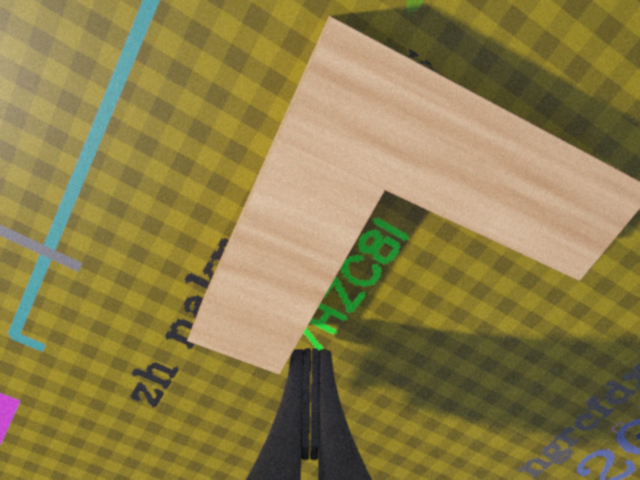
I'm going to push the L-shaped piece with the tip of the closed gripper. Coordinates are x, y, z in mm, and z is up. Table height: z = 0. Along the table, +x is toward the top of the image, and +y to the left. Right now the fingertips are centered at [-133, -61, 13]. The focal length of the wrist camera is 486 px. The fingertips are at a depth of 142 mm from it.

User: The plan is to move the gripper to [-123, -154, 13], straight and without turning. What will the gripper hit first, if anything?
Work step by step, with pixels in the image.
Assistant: Path of the gripper's tip: [311, 355] to [635, 325]
Height above the table: 13 mm to 13 mm
Nothing is in the way.
Answer: Nothing
